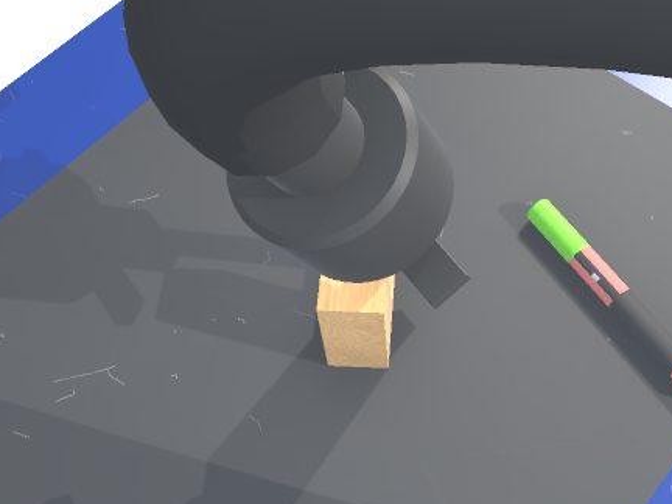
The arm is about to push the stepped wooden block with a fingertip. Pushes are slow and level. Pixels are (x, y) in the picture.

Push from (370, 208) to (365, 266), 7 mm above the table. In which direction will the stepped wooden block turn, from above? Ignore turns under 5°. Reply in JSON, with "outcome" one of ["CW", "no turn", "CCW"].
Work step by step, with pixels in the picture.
In the picture, it goes mostly down.
The center of mass is at (358, 304). Projected to the push's height, it's at (361, 321).
The push's line passes through the center of mass.
Pushing down, through the center of mass, slides it with almost no turn.
Answer: {"outcome": "no turn"}
